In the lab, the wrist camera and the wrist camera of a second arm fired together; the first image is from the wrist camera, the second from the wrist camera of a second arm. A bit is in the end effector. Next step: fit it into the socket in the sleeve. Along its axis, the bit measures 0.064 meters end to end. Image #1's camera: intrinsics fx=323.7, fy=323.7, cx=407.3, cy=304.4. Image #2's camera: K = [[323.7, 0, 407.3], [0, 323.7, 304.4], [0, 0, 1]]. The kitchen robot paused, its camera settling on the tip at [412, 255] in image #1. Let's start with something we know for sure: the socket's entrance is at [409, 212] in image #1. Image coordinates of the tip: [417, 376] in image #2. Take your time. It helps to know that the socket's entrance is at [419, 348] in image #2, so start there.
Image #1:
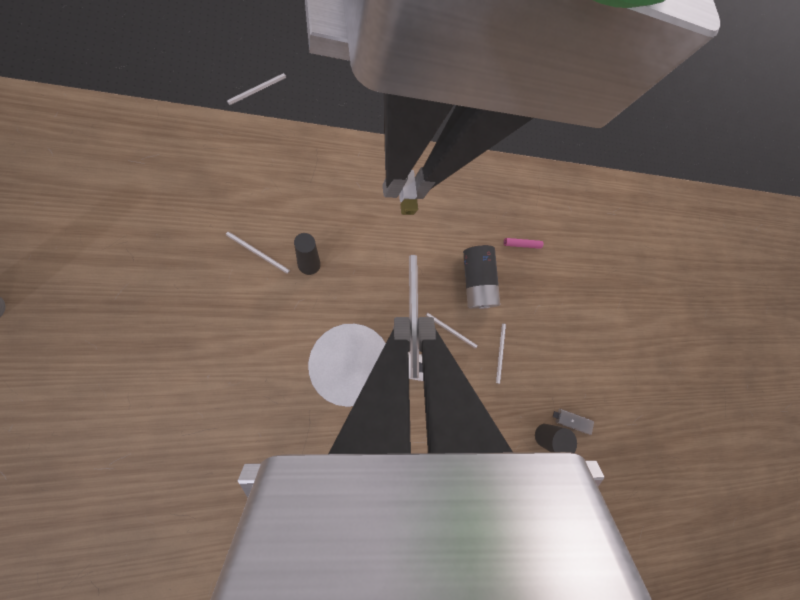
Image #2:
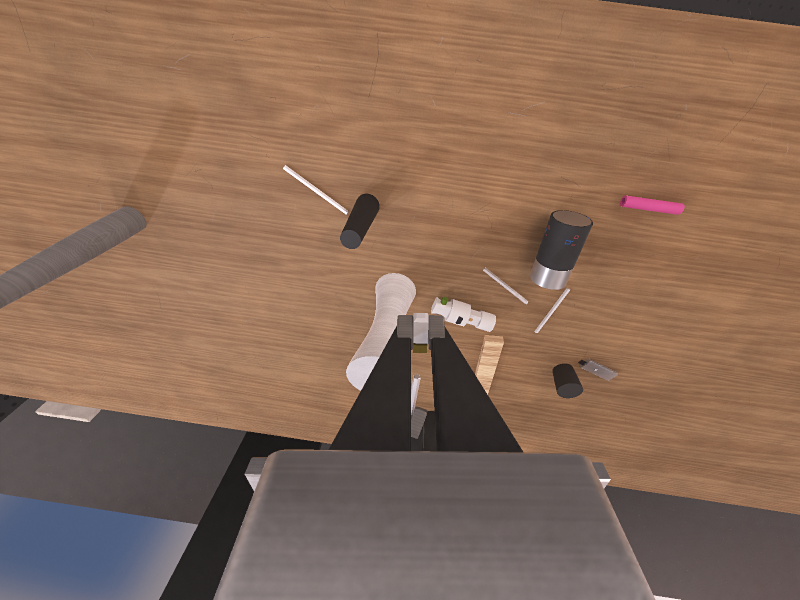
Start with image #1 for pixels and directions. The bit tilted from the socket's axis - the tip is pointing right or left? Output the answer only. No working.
right

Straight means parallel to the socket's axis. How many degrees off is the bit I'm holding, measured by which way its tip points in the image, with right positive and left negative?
5°

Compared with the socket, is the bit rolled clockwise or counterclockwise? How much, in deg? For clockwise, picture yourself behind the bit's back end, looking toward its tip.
Can't tell exactly from this view: probably between 6° clockwise and 32° counterclockwise. A closer look or another angle would help.
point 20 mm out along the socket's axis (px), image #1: [413, 248]
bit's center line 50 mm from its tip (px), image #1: [414, 350]
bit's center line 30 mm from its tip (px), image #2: [411, 405]
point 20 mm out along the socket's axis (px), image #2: [418, 372]
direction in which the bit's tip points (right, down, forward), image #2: [0.10, -0.76, -0.64]
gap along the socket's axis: 24 mm
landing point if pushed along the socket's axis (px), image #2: [418, 348]
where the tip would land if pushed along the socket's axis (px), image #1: [408, 212]

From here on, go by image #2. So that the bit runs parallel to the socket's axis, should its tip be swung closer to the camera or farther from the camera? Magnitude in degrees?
farther, 1°

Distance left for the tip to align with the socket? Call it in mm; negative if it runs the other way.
-1

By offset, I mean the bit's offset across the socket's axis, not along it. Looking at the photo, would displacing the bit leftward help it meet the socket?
No
